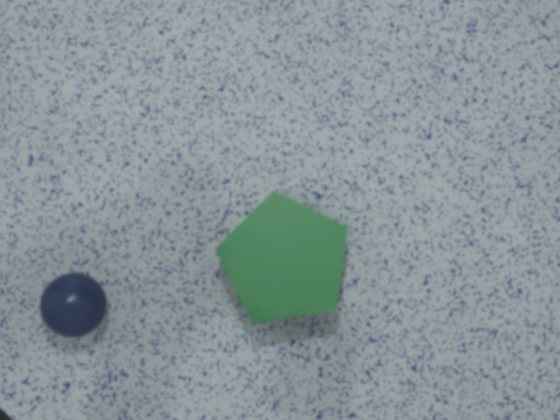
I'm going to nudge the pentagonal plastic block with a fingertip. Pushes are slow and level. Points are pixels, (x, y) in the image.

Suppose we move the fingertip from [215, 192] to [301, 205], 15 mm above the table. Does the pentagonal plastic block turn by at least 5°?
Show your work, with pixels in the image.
In the image, it goes mostly right.
The center of mass is at [285, 261].
The push's line passes above the center of mass.
Pushing right, above the center of mass, turns it clockwise.
Answer: Yes.
